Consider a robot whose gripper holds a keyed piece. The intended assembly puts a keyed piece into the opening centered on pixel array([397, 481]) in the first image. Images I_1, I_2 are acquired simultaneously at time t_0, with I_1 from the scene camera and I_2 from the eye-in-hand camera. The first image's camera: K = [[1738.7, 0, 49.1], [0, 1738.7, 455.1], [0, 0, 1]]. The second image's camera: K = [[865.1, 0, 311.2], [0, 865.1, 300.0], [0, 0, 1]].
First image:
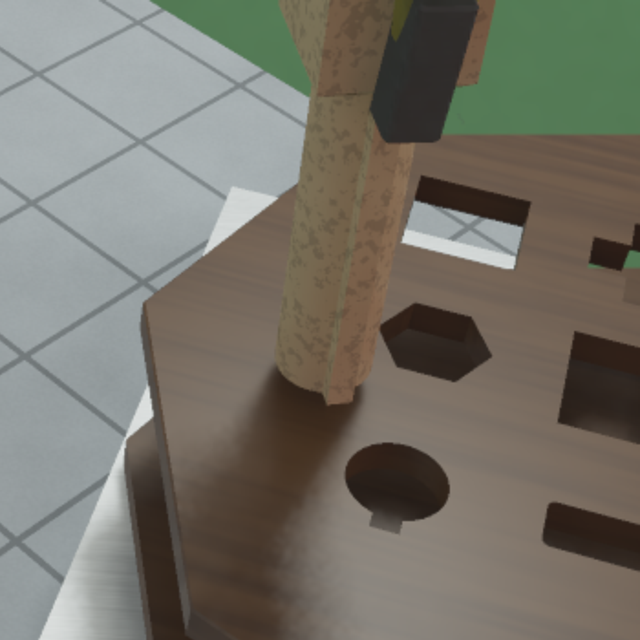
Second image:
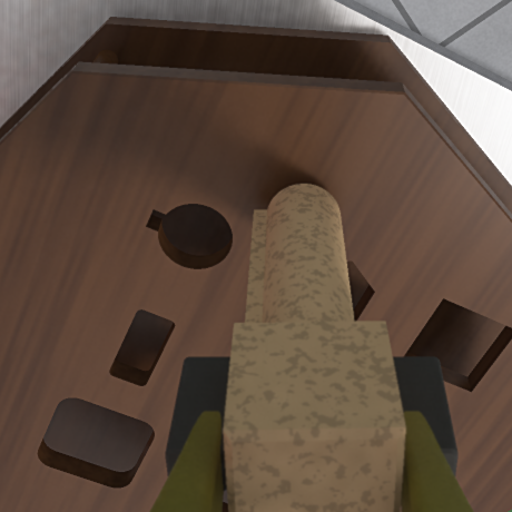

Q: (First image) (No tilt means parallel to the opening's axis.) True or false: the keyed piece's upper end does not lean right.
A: true
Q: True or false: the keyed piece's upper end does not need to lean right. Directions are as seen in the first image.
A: false
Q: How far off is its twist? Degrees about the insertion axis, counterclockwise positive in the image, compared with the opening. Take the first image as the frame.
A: +26
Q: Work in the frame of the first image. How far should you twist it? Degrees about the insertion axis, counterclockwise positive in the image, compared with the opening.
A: -26
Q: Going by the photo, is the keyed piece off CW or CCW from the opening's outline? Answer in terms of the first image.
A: It's off 26° CCW.
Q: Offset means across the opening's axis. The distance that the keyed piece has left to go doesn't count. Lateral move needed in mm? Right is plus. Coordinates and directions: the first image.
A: 16.0 mm
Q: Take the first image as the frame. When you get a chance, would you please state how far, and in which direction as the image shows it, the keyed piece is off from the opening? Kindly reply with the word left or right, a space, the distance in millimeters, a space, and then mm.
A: left 16.0 mm
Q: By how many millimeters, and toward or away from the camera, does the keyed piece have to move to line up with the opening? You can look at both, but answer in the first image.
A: 18.6 mm toward the camera.
